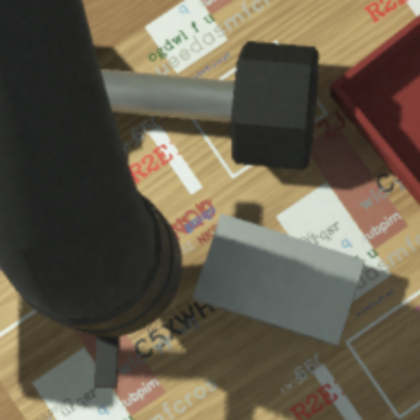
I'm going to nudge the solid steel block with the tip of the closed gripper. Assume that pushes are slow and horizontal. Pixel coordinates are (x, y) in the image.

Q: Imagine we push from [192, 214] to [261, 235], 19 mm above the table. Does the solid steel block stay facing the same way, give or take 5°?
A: No
